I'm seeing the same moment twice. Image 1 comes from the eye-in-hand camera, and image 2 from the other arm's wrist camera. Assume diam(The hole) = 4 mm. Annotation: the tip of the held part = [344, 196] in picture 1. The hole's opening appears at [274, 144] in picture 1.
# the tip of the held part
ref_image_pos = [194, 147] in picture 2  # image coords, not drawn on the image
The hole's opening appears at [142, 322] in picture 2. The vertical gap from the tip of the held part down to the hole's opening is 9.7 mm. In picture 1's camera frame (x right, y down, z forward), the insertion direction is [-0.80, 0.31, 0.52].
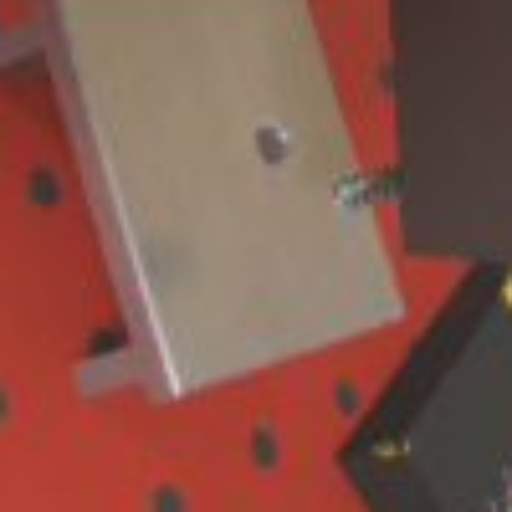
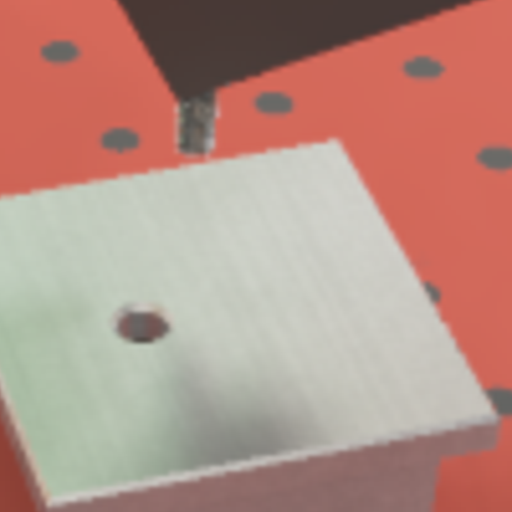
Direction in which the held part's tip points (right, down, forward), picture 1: [-0.78, 0.28, 0.56]
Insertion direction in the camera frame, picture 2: [0.02, 0.64, 0.77]
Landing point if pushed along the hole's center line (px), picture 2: [189, 254]
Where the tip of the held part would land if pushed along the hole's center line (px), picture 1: [258, 228]

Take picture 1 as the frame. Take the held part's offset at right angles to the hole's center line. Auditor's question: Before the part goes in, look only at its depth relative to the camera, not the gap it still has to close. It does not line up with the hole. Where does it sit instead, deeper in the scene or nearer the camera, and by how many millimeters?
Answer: Nearer the camera, 6.6 mm

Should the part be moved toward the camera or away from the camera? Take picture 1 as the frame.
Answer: away from the camera

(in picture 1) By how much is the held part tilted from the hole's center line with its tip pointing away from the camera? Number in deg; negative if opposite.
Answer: 2
